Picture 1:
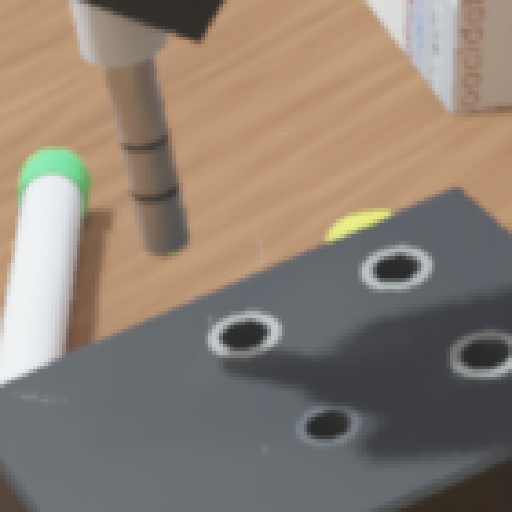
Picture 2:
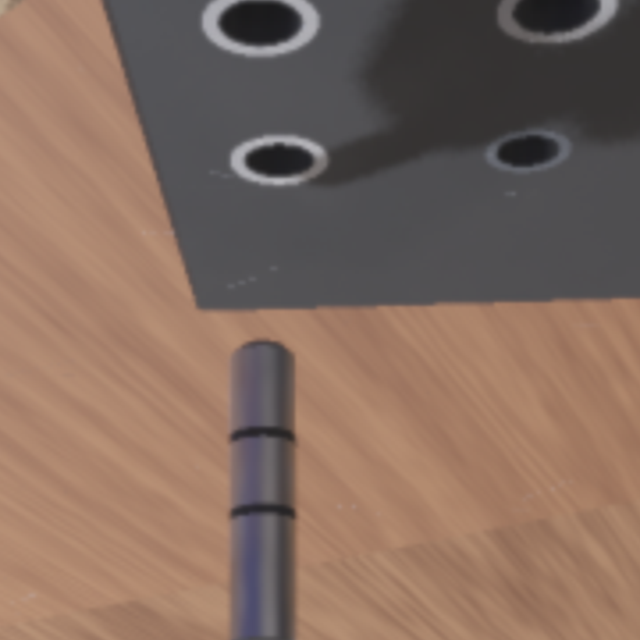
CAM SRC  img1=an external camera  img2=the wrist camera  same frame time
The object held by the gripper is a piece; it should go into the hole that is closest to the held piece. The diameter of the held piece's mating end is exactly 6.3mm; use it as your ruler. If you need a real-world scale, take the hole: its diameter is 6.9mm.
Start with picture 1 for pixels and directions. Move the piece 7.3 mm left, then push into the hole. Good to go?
No. That move goes the wrong way. Shift the piece 7.3 mm right. Then guide it straight in.
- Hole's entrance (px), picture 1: (244,335)
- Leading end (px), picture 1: (167,247)
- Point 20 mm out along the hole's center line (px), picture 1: (218,209)
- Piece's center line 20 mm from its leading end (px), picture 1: (139,113)
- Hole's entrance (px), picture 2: (279,160)
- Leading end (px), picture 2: (262,348)
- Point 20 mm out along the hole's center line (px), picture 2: (279,359)
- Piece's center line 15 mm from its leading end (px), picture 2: (262,497)
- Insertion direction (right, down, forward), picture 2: [0.00, -0.98, 0.22]
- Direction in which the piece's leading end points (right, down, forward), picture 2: [0.00, -0.97, 0.22]
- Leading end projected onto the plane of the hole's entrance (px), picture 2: (262,195)
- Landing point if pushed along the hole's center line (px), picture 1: (190,348)
